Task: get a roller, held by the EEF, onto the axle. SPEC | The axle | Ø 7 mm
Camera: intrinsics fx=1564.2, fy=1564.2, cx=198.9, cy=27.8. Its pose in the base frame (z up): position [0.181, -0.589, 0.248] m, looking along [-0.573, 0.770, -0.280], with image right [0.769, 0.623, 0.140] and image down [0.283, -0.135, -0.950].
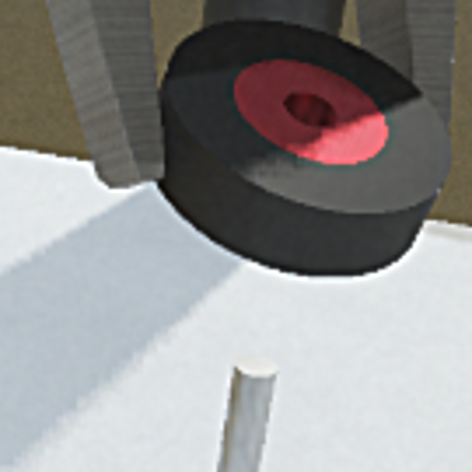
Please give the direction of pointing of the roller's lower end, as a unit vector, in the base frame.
[-0.30, 0.13, -0.94]
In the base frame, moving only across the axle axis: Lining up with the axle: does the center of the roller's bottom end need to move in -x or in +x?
+x
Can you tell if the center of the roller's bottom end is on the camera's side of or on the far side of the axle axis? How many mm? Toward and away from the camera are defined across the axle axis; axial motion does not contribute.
far side, 1.1 mm
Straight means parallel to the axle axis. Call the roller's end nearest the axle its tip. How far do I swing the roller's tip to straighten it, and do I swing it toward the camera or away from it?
16°, toward the camera
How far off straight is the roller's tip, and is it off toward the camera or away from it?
16°, away from the camera
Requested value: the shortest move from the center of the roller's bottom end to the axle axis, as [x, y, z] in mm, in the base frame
[1.3, -0.5, 0.0]
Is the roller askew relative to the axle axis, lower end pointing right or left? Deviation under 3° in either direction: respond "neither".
left
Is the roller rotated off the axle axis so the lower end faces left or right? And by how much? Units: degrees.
left, 11°
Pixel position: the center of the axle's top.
(255, 365)
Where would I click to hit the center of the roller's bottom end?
(282, 177)
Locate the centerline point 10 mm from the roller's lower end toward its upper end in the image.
(303, 127)
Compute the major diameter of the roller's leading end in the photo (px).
292 px
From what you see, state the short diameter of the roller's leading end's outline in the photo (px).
173 px
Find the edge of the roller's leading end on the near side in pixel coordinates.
(258, 268)
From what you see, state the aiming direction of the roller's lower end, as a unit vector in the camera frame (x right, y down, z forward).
[-0.28, 0.79, 0.54]
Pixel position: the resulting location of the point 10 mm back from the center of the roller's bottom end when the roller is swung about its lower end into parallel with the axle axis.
(292, 116)
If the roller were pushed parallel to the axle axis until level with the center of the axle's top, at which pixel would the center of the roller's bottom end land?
(251, 360)
